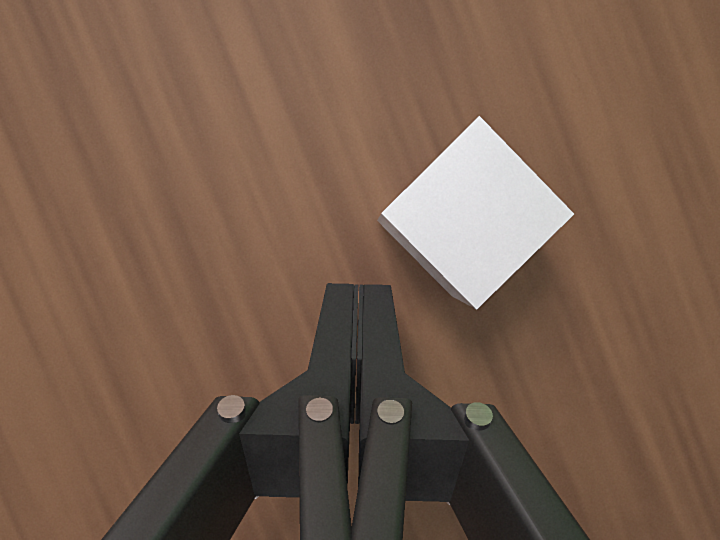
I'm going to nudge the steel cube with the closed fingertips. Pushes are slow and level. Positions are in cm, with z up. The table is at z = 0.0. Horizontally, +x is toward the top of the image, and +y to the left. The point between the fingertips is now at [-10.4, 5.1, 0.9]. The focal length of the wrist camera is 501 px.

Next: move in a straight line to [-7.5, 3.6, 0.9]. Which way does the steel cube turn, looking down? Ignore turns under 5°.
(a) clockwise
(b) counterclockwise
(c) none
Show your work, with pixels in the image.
The push goes from [357, 319] to [419, 196].
In the image, it goes mostly up.
The center of mass is at [463, 217]. Projected to the push's height, it's at [459, 218].
The push's line passes left of the center of mass.
Pushing up, left of the center of mass, turns it clockwise.
Answer: a

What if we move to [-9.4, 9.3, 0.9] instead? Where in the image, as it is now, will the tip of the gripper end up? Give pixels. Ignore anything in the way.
[183, 275]

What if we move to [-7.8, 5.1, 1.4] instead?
[357, 206]
